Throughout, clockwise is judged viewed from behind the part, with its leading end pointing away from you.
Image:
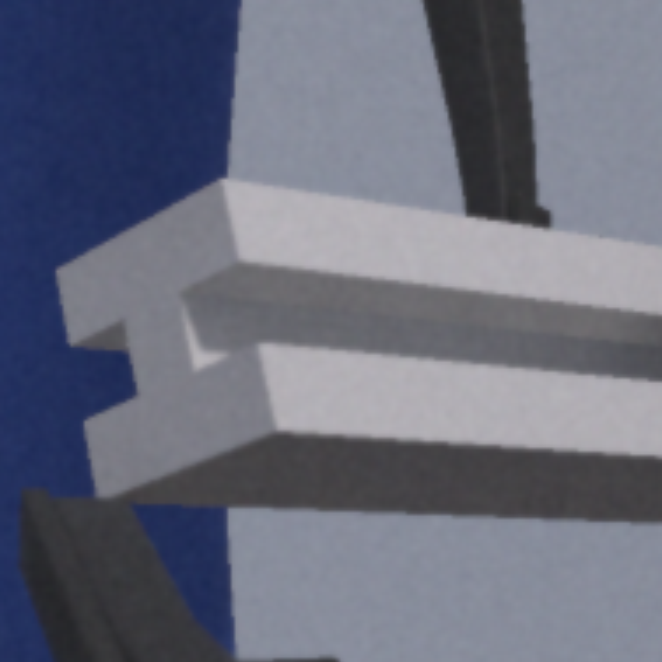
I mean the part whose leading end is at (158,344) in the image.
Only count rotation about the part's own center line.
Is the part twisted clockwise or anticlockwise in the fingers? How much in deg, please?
clockwise, 7°
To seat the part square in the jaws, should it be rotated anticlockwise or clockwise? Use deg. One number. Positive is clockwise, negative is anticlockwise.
-7
